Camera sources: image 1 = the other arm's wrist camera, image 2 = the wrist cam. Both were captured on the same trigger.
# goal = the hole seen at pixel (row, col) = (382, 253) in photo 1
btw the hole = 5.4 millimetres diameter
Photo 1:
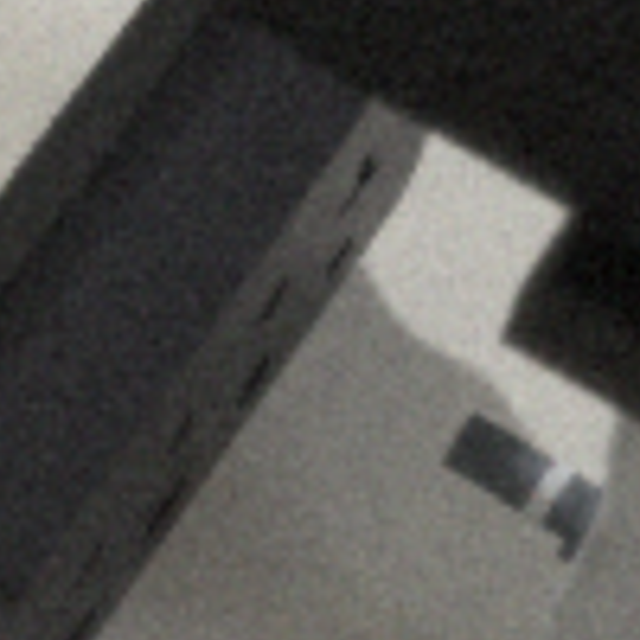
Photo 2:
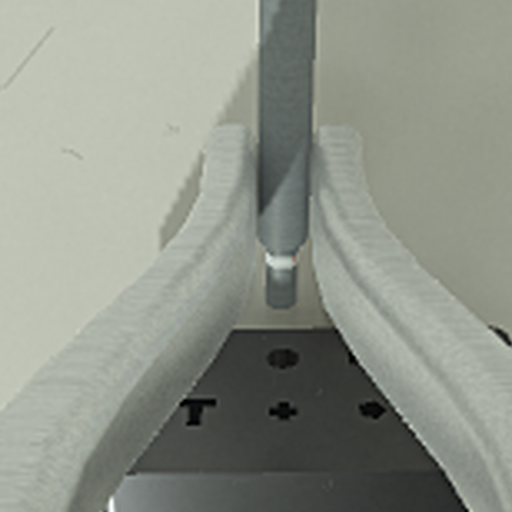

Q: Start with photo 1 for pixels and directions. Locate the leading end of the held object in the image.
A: [459, 438]
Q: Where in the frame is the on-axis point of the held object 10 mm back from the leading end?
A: [570, 507]
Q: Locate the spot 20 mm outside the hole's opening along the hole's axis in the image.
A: [469, 510]
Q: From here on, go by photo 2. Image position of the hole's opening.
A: [282, 358]
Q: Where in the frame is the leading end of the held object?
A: [281, 301]
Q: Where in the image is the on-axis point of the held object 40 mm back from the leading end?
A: [287, 44]
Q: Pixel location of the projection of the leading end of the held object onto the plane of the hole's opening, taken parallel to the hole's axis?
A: [281, 393]
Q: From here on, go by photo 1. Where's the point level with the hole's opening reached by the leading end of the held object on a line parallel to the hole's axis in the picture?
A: [268, 326]
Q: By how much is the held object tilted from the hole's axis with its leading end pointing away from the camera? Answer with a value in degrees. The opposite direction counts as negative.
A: 0.8
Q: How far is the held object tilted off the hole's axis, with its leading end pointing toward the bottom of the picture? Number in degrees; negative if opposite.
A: -1.3
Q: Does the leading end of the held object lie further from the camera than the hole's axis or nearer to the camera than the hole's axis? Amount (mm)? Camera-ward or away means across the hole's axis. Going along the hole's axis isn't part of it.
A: nearer, 7.9 mm
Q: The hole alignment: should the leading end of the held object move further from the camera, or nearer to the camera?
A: further
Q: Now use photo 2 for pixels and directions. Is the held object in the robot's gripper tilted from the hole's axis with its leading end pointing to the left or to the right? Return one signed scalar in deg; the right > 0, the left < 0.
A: -1.5
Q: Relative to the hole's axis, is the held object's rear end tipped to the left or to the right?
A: right
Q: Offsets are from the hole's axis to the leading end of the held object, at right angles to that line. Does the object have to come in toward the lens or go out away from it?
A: out
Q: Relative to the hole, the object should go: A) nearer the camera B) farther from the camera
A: B
